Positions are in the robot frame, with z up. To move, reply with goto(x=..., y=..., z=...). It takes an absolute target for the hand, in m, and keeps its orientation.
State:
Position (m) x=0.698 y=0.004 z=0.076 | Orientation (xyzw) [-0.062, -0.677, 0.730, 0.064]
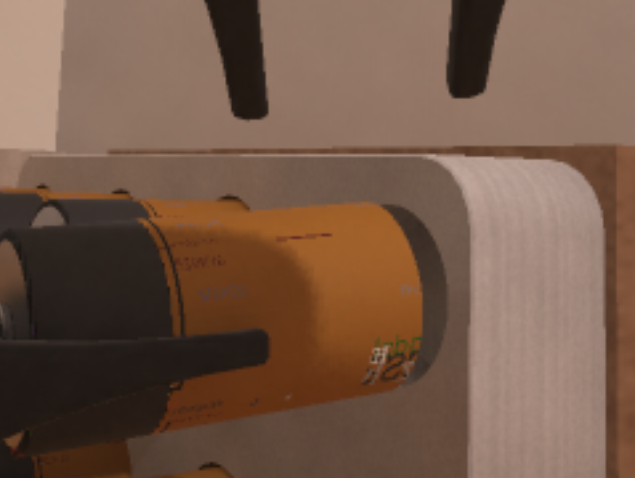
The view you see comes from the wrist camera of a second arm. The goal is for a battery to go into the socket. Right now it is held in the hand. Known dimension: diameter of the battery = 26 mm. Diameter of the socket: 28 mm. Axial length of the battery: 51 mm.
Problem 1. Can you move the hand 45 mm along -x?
goto(x=0.653, y=0.004, z=0.076)
